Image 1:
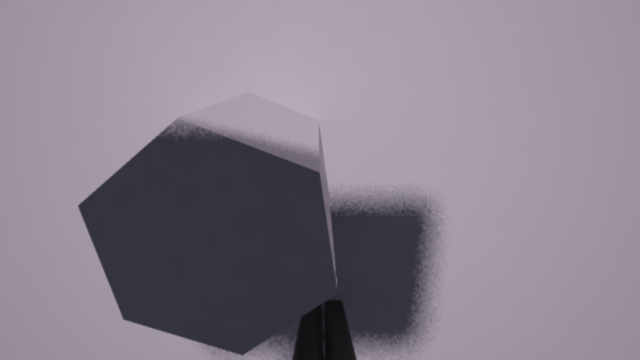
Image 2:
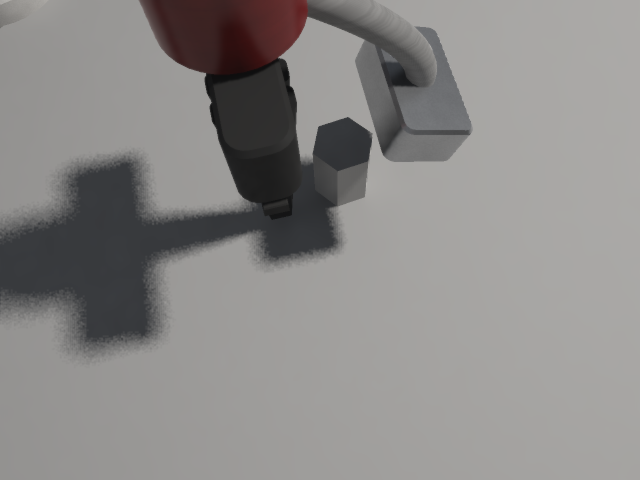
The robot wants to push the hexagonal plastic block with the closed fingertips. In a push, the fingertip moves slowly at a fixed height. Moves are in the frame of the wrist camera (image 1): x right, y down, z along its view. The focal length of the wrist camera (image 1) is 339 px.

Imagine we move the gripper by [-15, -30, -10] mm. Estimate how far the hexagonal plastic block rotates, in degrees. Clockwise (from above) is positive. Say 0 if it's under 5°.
23
